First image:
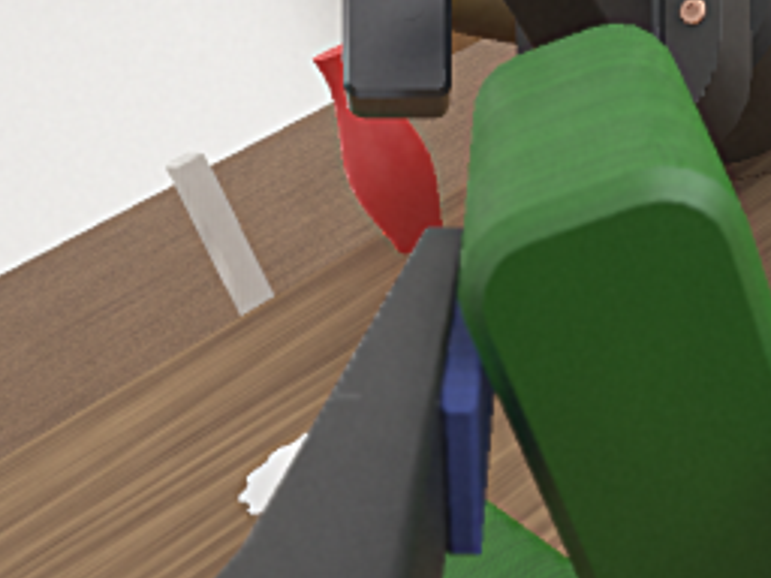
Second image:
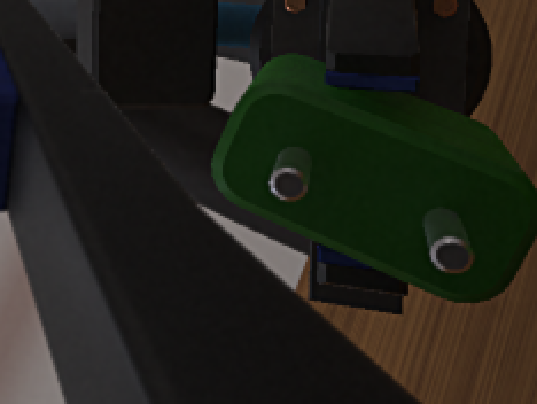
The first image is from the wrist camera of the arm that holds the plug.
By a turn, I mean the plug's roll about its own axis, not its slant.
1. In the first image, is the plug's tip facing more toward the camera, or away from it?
Away
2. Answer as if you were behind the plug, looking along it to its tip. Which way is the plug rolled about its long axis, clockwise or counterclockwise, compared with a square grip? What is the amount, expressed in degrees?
20 deg counterclockwise
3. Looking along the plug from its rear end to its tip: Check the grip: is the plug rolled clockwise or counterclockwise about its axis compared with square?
Counterclockwise
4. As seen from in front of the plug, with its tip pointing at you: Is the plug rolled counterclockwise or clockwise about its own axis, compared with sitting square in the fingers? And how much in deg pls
20 deg clockwise
